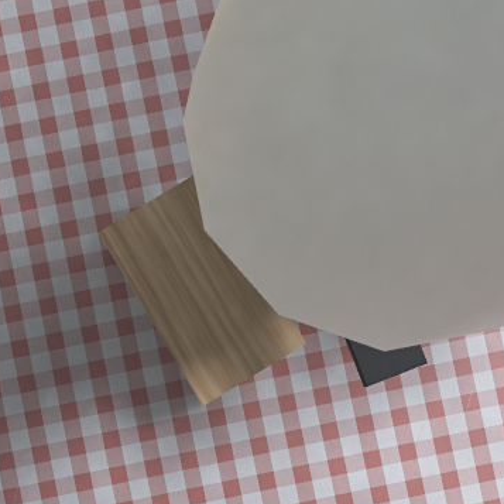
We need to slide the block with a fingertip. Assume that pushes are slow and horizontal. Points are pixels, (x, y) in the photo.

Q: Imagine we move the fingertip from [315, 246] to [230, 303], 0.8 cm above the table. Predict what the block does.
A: It slides, and turns clockwise by about 10° (seen from above).
